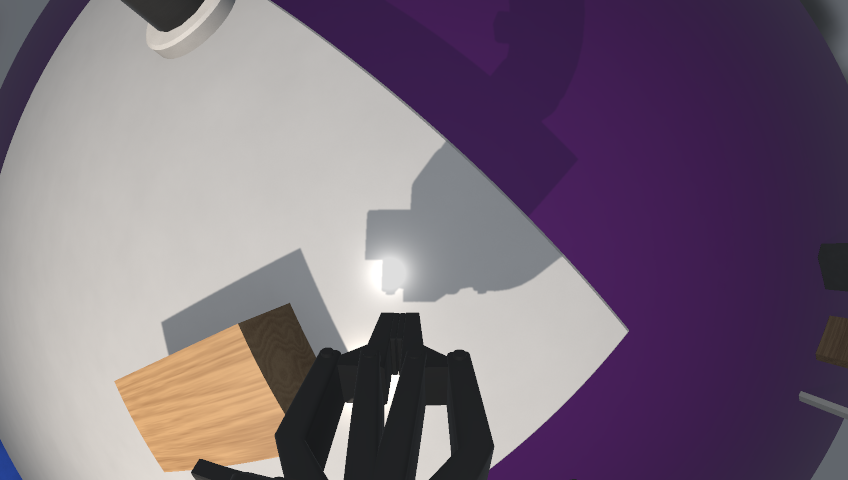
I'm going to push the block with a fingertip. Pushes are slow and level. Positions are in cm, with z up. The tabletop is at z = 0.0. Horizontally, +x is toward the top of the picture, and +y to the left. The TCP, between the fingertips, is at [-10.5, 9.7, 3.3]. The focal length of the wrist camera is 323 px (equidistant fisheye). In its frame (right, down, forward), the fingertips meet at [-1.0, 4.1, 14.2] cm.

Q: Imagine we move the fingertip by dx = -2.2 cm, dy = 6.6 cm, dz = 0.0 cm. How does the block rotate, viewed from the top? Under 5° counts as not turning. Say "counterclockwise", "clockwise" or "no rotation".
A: no rotation
